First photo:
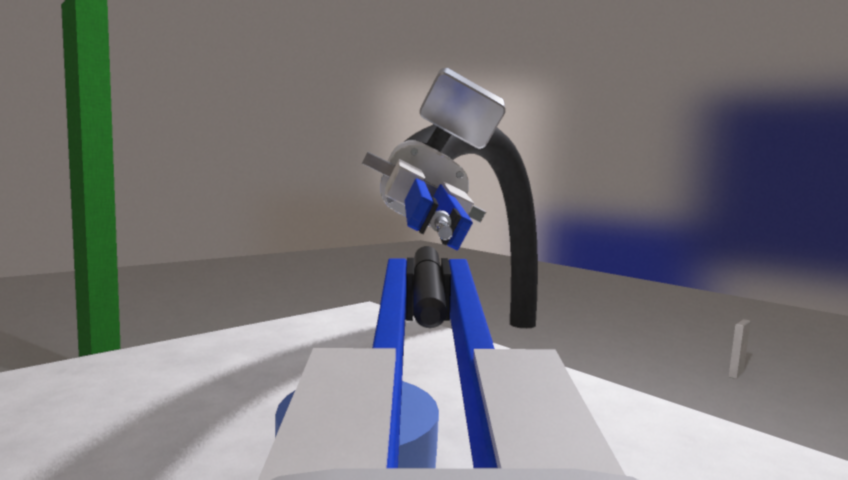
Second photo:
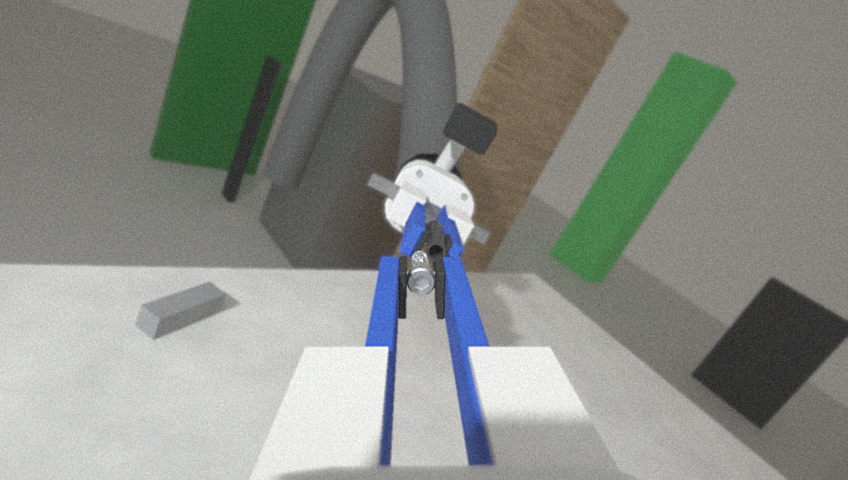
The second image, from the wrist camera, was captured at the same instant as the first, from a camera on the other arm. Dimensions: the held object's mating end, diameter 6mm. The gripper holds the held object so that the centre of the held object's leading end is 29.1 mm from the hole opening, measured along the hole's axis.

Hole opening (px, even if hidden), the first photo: (426, 257)
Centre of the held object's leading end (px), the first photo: (445, 233)
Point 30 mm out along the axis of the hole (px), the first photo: (425, 235)
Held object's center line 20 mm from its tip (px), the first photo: (440, 222)
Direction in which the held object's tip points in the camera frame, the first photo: [0.06, 0.25, -0.97]
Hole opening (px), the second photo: (435, 251)
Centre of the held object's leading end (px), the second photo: (419, 258)
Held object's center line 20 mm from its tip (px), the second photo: (420, 277)
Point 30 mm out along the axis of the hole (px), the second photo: (437, 272)
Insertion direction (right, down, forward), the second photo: [0.00, -0.23, 0.97]
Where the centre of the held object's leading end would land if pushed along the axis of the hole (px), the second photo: (420, 240)
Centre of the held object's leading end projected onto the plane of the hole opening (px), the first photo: (449, 254)
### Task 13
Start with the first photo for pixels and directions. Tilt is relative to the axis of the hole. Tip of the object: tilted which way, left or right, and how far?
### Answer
3° to the right
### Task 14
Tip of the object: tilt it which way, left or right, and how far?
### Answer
3° to the left
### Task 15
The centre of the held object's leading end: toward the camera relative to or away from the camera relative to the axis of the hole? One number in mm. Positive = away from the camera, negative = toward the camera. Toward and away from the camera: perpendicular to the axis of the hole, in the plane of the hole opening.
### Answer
0
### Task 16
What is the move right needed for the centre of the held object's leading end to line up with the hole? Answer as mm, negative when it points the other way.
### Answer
-8
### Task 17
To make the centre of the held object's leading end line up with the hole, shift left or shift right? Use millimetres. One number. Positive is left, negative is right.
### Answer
8
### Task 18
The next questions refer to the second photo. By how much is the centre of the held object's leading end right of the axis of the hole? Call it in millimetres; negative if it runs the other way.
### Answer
-7
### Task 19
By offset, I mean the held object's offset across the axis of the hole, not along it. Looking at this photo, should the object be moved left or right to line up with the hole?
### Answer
It should be moved right.
